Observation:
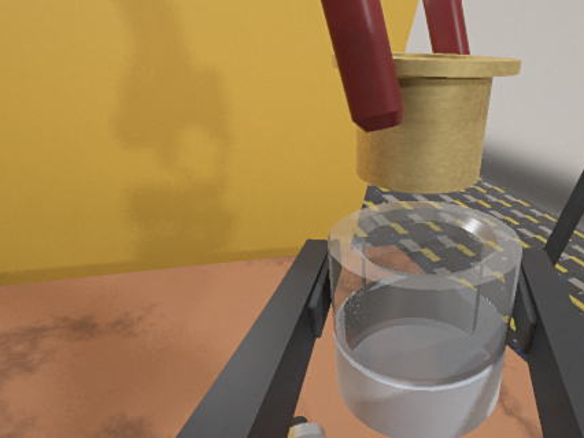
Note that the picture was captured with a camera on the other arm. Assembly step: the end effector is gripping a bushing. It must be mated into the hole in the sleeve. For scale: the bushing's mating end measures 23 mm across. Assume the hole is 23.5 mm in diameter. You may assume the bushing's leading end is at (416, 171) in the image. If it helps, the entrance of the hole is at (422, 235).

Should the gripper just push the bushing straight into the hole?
Not yet. Swing the bushing's rear end 2° left, pivoting on its leading end. Move the bushing 2 mm right and 5 mm toward the camera. Then slide it straight in.

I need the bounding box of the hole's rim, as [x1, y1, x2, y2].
[361, 211, 486, 267]

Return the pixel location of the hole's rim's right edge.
(485, 238)

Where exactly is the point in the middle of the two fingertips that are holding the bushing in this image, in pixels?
(428, 111)

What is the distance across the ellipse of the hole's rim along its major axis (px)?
125 px

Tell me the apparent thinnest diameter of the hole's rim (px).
56 px

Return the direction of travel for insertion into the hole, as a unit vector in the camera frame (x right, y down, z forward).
[0.00, 0.91, 0.41]

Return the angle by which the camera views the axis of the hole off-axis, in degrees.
64°

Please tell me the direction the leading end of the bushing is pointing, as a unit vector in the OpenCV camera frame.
[-0.03, 0.91, 0.42]

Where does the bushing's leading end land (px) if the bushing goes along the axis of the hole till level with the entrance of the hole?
(415, 224)

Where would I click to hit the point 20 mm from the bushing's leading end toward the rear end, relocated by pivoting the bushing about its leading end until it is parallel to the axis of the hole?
(420, 57)

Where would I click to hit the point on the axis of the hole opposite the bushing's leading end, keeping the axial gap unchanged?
(425, 179)
